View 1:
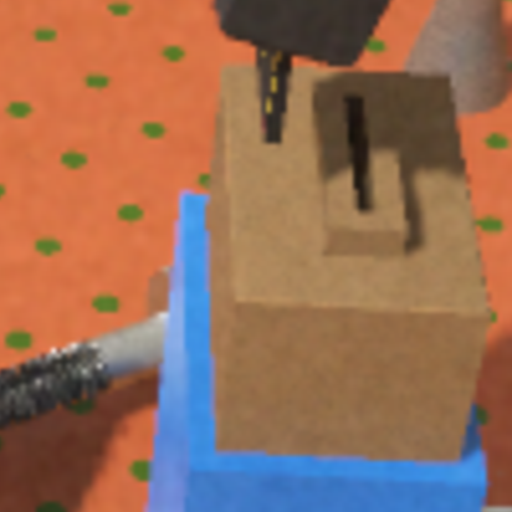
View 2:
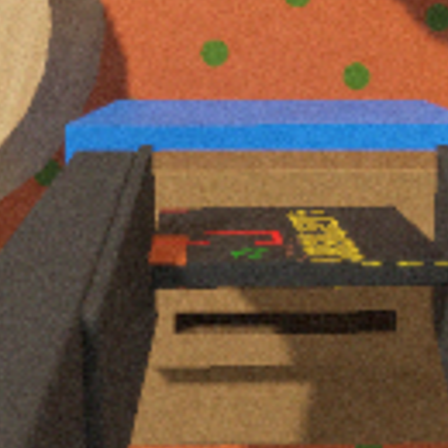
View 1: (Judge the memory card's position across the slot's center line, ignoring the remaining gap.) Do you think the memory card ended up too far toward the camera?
Yes

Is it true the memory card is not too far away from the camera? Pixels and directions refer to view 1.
Yes

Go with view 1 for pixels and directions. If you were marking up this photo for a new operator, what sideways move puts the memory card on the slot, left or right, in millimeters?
Right, 12.6 mm

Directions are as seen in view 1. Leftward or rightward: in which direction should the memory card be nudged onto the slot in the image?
Rightward

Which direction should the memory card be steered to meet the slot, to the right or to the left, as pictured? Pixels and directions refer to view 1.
It should be steered to the right.
